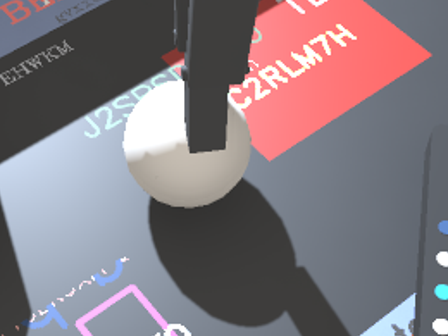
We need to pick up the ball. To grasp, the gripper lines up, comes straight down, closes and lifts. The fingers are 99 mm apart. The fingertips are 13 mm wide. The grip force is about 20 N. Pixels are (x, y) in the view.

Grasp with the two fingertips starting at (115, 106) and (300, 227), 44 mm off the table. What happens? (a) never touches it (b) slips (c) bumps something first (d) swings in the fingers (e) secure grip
b
